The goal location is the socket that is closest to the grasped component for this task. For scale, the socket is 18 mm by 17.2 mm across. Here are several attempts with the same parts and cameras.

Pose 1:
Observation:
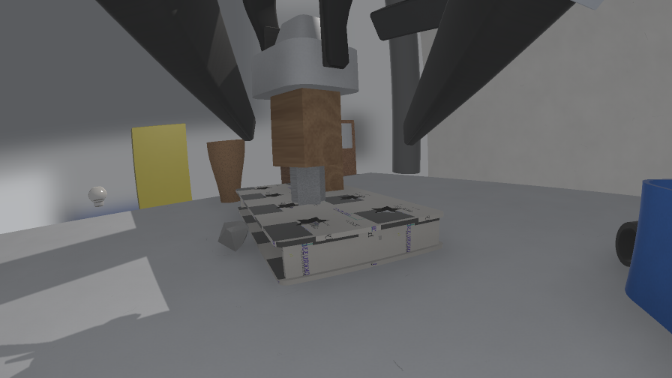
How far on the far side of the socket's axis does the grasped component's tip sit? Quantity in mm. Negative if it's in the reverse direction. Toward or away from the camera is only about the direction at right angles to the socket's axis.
-8.2
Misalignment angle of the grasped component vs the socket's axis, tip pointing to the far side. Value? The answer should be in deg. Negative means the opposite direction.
-0.3
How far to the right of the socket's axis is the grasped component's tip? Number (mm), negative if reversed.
-0.5
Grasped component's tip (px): (308, 202)
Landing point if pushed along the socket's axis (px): (310, 225)
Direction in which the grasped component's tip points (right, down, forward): [0.04, 0.99, 0.15]

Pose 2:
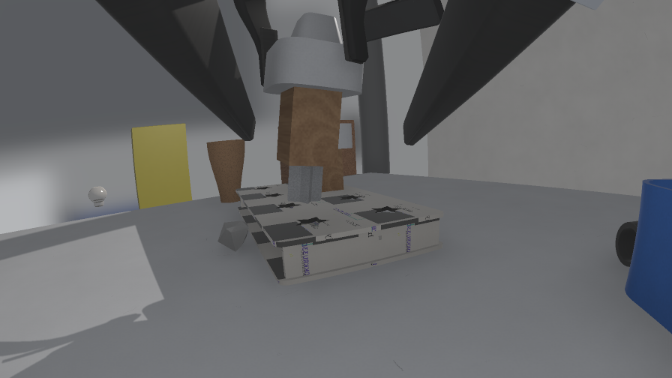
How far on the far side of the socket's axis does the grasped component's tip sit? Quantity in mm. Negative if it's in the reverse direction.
-6.7
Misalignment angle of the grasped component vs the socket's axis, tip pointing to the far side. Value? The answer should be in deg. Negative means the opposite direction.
1.7
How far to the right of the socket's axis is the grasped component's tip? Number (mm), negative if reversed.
-3.4
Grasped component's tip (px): (302, 199)
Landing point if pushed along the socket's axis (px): (304, 225)
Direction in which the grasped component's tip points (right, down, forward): [-0.07, 0.98, 0.18]

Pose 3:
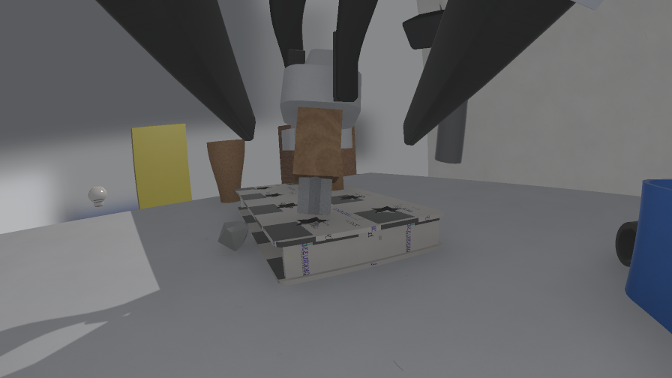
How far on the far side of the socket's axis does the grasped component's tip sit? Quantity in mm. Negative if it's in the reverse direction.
-1.0
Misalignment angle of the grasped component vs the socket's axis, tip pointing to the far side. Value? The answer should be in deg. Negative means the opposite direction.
-14.4
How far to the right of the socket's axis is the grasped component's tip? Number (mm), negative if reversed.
1.4
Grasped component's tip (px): (313, 214)
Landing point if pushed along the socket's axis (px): (314, 221)
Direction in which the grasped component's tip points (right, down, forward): [-0.05, 0.99, -0.10]

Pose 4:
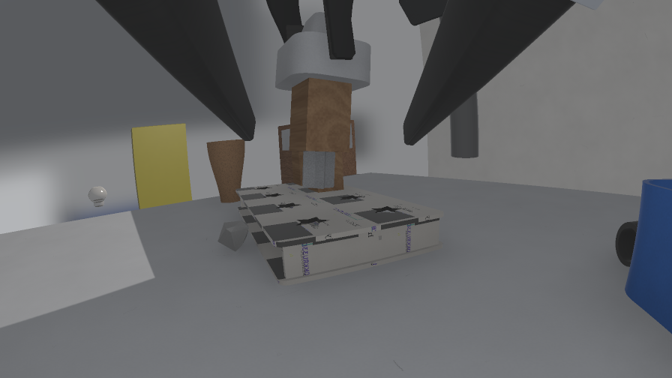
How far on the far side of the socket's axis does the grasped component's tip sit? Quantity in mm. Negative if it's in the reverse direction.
0.3
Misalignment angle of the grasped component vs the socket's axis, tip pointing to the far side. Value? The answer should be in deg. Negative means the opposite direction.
-2.1
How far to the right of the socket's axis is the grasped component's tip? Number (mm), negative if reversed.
3.8
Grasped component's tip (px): (316, 187)
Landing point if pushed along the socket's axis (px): (318, 220)
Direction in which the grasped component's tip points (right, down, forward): [-0.04, 0.99, 0.12]

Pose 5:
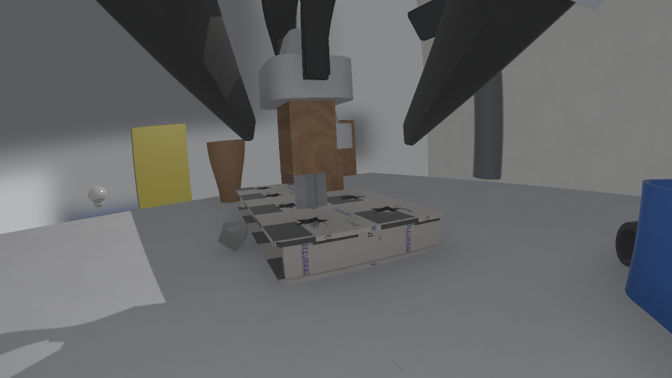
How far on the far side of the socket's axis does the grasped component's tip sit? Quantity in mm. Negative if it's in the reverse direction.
0.0
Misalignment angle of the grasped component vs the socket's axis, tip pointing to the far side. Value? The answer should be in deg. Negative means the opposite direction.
0.0
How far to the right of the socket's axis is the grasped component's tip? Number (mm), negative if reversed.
0.0
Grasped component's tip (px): (310, 206)
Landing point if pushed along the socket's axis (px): (311, 221)
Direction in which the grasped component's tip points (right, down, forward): [0.05, 0.99, 0.16]

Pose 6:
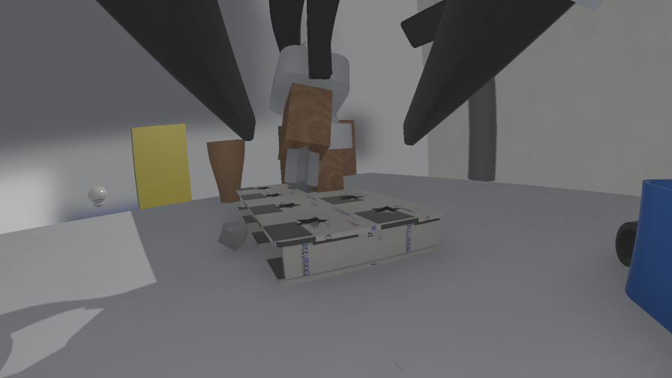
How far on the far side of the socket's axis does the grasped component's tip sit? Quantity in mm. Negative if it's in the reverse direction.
-2.4
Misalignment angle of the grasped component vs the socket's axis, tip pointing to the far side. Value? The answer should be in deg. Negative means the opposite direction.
-27.3
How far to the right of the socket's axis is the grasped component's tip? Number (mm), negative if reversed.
-4.3
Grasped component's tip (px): (299, 186)
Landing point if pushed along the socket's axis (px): (302, 223)
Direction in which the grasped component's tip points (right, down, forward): [-0.03, 0.95, -0.32]

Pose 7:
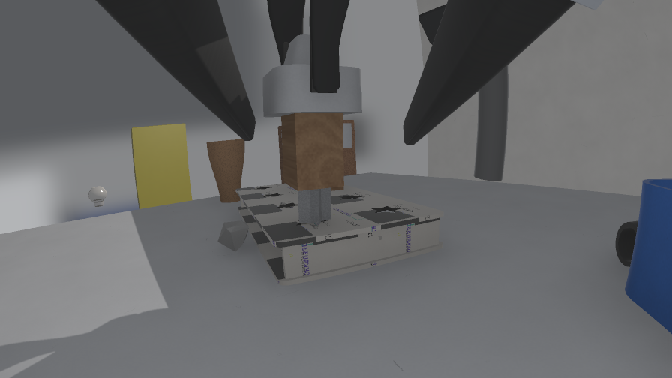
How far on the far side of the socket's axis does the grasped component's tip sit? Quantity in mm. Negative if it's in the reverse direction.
-4.8
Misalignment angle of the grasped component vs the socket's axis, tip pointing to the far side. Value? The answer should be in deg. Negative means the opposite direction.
2.3
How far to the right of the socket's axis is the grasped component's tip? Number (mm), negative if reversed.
1.3
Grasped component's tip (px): (313, 219)
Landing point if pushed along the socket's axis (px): (314, 223)
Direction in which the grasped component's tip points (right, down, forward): [0.02, 0.98, 0.20]

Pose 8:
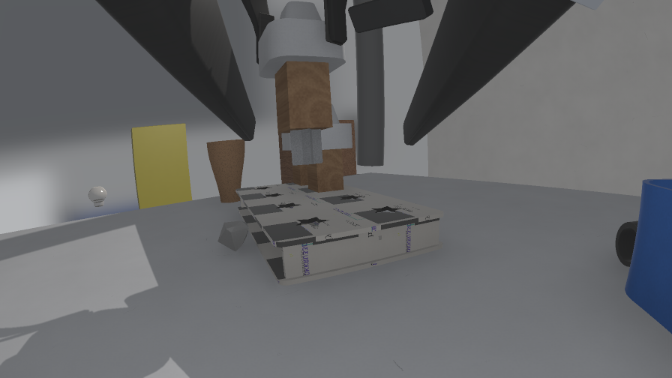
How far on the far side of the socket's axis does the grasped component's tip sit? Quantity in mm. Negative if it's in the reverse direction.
8.6
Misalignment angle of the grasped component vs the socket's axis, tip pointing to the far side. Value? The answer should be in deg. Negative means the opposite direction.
-2.5
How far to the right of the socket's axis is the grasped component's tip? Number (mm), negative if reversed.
-0.6
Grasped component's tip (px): (306, 164)
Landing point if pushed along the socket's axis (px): (309, 217)
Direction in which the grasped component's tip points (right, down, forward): [0.07, 0.99, 0.12]
